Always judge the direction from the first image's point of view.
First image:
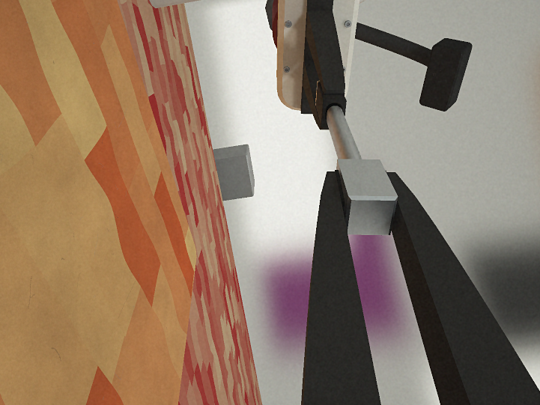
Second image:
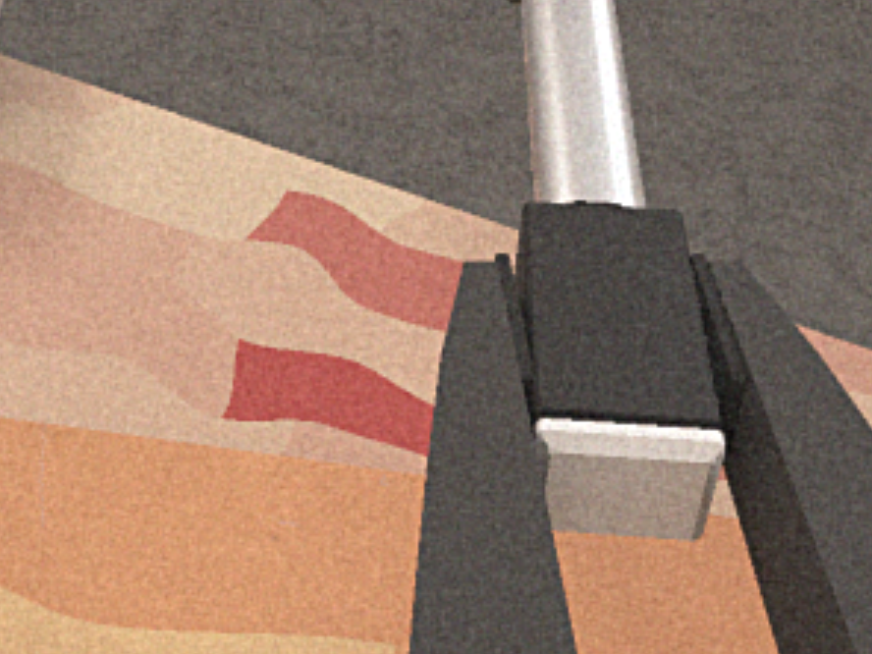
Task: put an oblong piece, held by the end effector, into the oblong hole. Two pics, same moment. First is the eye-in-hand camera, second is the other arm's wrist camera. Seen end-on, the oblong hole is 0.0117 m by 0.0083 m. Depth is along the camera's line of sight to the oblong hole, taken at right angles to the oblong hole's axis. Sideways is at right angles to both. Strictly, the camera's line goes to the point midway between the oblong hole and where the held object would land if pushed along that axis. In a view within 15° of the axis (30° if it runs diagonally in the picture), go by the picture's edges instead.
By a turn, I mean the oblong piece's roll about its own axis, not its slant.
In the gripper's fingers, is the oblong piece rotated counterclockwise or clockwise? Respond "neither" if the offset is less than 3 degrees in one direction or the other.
neither
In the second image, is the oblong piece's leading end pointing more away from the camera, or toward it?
toward
